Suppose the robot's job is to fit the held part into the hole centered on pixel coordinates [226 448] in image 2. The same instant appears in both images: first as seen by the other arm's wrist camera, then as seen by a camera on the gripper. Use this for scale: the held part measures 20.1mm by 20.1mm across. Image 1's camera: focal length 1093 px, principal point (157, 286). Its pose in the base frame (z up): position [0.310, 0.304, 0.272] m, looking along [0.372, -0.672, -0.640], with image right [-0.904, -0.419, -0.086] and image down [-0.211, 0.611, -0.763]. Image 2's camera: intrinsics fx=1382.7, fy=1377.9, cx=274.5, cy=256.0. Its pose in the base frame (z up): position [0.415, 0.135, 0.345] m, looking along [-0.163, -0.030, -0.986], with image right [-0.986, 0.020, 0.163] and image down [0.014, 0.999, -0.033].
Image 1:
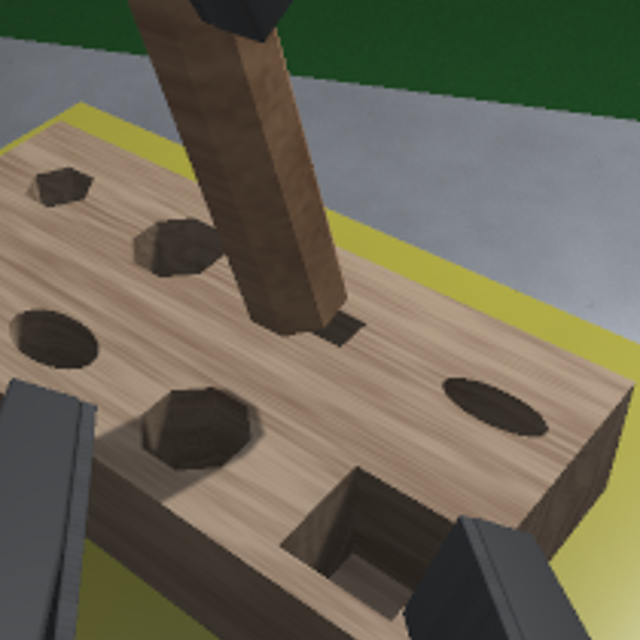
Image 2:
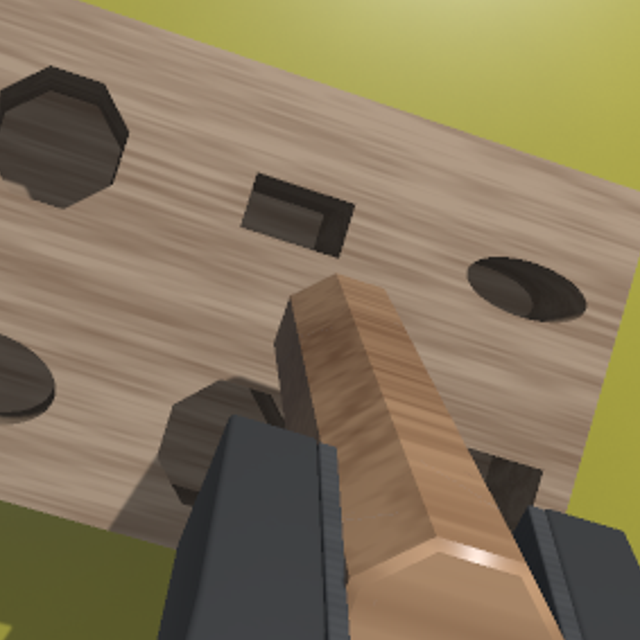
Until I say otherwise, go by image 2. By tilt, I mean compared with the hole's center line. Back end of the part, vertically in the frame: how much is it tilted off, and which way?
13°, down
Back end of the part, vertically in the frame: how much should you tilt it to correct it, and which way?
13°, up
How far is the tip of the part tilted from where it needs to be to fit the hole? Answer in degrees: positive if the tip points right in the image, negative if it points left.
+7°
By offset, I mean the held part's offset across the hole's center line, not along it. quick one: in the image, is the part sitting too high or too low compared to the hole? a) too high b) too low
a
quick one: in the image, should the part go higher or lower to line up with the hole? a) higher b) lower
b
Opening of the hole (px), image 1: (195, 427)
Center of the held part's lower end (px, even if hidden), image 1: (297, 297)
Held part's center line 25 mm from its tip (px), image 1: (270, 216)
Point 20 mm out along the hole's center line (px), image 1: (189, 360)
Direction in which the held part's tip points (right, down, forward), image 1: [0.29, 0.62, 0.73]
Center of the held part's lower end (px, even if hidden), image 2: (339, 336)
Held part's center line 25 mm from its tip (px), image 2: (353, 380)
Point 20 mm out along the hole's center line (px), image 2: (242, 461)
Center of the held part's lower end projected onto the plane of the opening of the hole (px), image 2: (311, 333)
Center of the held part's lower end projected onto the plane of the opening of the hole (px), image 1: (297, 381)
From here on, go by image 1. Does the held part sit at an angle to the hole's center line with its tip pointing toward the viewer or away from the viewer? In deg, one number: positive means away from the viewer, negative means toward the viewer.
10
